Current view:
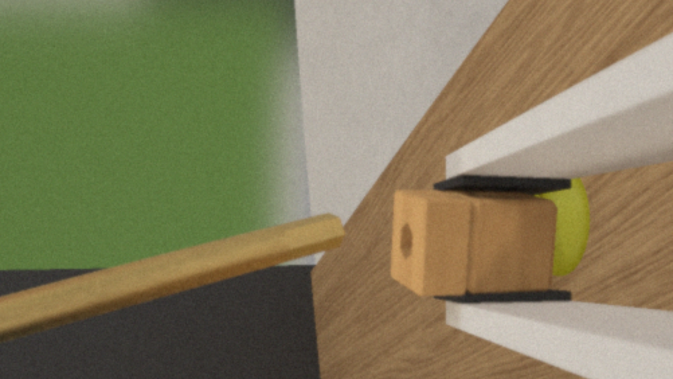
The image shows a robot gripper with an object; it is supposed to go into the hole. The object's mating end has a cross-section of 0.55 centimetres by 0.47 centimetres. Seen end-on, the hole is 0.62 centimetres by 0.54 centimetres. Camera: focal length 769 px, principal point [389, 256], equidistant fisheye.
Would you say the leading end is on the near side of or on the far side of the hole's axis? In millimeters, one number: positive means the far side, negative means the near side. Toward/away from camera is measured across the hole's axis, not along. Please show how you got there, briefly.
Leading end at [336, 229], hole at [406, 241]
Gap along the axis ≈ 12.2 mm
Pushed straight in, it lands at [412, 228]
Its miss has a component of 6.4 px to the near side
Scale that way ≈ 2.21 px/mm
Offset = 6.4 / 2.21 = 2.9 mm
=> -2.9

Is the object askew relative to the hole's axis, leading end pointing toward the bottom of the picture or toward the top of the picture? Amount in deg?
Up, 12°

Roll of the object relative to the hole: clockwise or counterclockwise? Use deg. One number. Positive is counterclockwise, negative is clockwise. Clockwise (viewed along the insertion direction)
+21

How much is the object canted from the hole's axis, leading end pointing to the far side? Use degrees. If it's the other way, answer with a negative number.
+18

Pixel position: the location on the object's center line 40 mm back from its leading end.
[79, 298]

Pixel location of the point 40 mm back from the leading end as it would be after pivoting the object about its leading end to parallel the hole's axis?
[65, 232]
